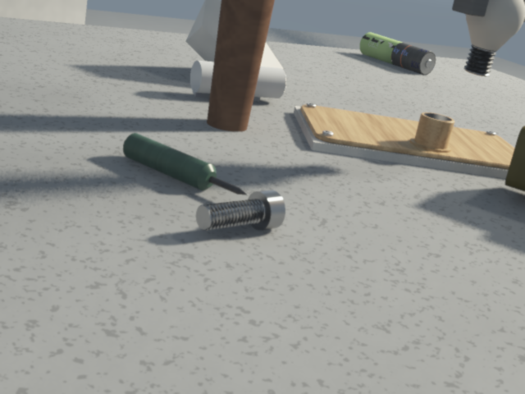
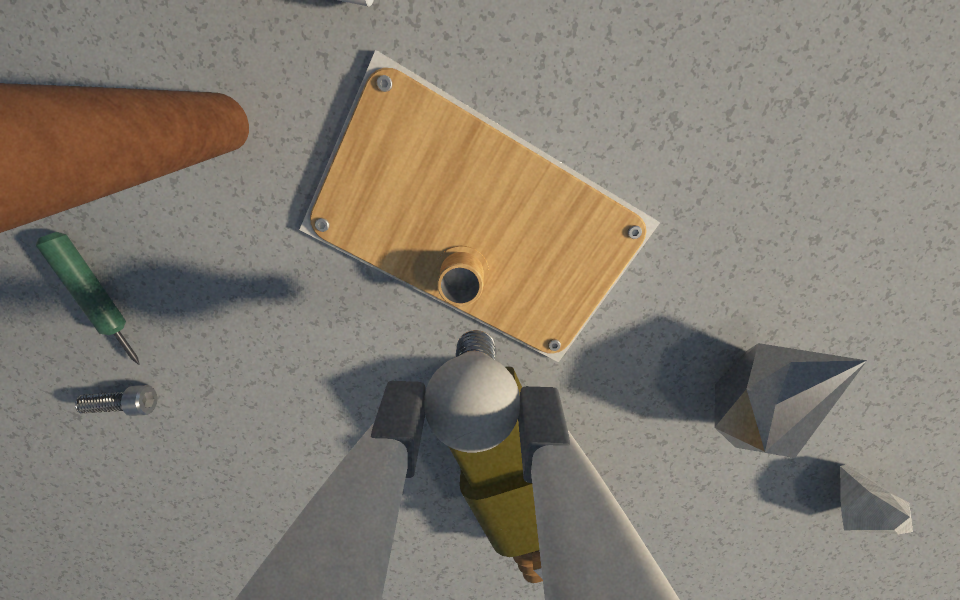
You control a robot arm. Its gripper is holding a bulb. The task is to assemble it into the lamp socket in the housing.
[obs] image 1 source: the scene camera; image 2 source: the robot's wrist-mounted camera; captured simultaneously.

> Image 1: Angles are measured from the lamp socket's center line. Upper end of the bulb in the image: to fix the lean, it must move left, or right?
left
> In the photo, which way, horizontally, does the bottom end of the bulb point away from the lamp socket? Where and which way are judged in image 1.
Left
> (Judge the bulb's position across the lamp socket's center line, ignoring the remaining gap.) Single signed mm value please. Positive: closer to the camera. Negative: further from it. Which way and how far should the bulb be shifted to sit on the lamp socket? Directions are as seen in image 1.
-2.0
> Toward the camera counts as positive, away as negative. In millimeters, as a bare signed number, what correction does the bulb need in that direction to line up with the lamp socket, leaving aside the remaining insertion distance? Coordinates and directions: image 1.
-2.0
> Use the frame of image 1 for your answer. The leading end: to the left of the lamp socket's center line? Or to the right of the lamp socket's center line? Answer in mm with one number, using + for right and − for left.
11.5
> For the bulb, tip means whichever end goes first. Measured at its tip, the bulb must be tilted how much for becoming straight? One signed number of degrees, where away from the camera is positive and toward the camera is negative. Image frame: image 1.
-4°
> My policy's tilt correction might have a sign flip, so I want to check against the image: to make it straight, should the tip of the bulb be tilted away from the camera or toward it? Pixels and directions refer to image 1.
The tip should be tilted toward the camera.
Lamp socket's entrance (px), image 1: [437, 116]
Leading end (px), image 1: [476, 72]
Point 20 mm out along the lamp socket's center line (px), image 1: [448, 74]
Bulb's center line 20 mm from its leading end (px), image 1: [490, 28]
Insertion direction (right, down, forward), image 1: [-0.17, 0.93, 0.33]
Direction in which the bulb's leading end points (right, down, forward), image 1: [-0.20, 0.89, 0.40]
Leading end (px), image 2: [476, 345]
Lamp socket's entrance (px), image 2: [460, 285]
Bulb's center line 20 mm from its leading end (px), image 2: [473, 386]
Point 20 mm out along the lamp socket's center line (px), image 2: [457, 310]
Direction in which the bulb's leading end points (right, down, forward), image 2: [0.03, -0.49, 0.87]
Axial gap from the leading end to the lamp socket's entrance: 23.8 mm
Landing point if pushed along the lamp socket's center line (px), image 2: [477, 312]
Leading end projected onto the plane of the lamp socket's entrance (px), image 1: [462, 123]
